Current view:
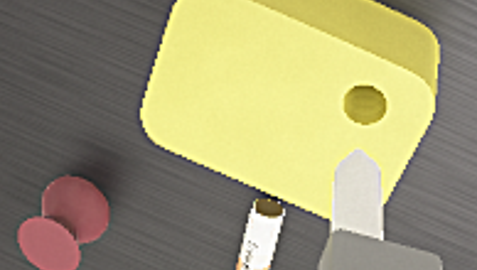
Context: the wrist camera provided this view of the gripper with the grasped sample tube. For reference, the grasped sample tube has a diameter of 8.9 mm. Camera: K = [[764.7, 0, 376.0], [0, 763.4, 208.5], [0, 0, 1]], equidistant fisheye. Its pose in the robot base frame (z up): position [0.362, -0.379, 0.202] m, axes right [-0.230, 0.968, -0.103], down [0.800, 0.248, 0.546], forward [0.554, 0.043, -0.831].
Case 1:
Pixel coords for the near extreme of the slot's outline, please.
(369, 85)

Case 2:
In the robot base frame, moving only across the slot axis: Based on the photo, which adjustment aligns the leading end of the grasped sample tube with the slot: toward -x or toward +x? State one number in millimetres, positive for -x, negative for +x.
-7

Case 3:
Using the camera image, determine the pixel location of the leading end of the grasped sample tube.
(358, 153)

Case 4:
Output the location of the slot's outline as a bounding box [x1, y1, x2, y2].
[342, 84, 387, 124]

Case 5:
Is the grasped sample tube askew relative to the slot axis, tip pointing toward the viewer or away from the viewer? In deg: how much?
toward, 1°

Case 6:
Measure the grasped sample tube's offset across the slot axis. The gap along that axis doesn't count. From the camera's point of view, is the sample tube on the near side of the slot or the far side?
The near side.

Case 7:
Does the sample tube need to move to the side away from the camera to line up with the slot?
Yes

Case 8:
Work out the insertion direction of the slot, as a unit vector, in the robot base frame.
[0.00, 0.00, -1.00]

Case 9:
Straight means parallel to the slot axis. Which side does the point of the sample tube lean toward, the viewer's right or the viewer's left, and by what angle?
The viewer's left, 7°

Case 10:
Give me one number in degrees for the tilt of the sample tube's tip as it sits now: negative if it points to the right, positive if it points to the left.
+7°

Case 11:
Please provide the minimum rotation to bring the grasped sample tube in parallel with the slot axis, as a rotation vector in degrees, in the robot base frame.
[7, -1, 0]

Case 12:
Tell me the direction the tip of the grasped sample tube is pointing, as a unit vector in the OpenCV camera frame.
[-0.01, -0.58, 0.81]

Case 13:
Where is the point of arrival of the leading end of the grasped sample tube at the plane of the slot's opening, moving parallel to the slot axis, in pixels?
(376, 82)

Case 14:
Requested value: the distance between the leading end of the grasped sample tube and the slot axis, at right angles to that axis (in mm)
7 mm
